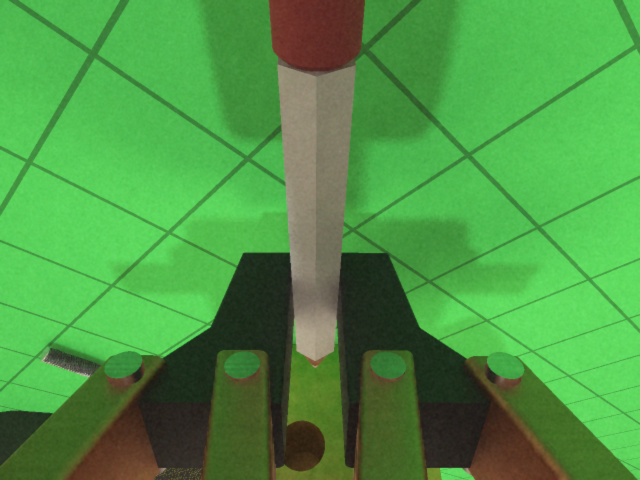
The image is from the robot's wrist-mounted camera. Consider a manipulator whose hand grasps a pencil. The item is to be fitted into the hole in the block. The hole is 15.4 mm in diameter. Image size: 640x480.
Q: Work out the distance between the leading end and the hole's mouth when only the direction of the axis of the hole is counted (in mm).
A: 44.3
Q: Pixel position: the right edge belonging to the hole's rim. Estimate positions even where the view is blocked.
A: (325, 443)
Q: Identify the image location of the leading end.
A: (315, 365)
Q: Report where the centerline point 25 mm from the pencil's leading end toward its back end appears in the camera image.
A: (315, 316)
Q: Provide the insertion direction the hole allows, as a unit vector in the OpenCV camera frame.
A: [-0.01, 0.64, 0.76]
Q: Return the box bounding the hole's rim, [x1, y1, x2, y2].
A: [277, 420, 324, 471]
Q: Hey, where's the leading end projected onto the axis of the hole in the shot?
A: (297, 393)
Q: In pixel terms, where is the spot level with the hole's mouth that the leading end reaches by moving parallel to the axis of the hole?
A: (314, 422)
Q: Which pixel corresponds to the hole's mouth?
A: (301, 445)
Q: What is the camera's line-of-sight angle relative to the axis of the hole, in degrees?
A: 15.1
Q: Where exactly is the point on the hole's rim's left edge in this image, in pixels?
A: (277, 446)
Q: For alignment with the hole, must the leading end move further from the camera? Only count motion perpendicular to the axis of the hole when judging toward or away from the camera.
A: no
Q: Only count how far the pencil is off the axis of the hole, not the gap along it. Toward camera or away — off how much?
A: 7.0 mm away from the camera.
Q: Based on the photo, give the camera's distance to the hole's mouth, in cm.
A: 15.6 cm
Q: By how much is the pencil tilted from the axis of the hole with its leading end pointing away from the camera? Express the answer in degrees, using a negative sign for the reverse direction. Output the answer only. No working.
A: 0.0
